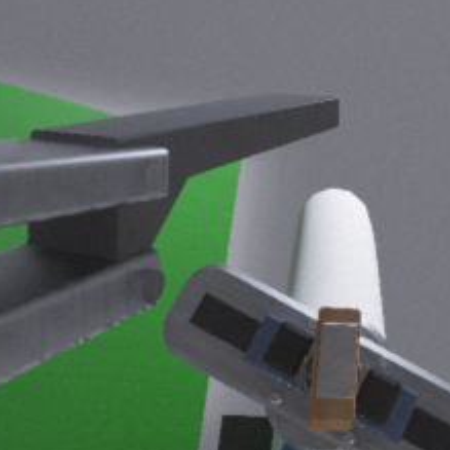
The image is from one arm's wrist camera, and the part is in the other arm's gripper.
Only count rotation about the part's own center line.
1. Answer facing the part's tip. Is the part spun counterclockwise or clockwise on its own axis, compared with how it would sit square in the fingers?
counterclockwise
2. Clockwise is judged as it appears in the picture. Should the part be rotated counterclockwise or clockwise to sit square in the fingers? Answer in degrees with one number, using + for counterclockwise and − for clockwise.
-24
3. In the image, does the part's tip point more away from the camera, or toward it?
toward
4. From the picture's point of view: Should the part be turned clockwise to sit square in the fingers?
yes
